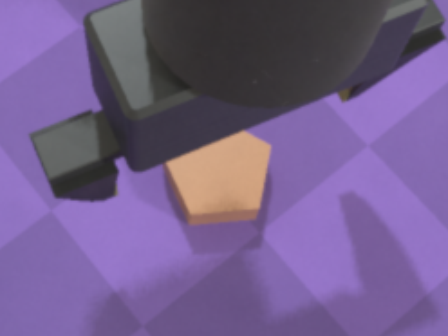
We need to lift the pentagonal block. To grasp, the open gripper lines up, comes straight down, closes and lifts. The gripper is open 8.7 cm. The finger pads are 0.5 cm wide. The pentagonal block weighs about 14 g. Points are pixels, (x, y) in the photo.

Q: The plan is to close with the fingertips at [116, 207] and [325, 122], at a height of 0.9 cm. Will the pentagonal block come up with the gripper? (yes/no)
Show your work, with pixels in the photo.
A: Way in: clear.
The fingers overlap it by 0.5 cm from their tips.
Width at the pads: 3.8 cm
Once gripped, the pads press on it head-on.
Weight: about 14 g
Center of mass: [218, 173], 0.2 cm horizontally from the middle of where it's gripped
The pads can hold that.
Answer: yes
